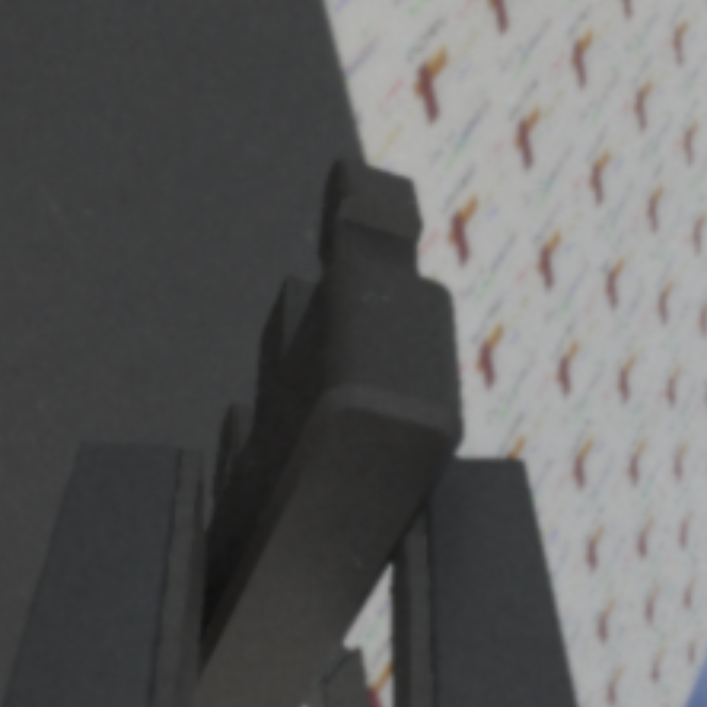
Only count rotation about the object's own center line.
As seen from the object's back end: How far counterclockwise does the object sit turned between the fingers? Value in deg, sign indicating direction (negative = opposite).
-18
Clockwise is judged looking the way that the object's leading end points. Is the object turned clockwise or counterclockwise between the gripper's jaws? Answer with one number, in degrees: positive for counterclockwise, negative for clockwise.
-18
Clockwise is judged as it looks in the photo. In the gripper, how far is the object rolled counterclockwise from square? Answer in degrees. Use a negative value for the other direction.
-18
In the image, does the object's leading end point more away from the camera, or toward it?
away
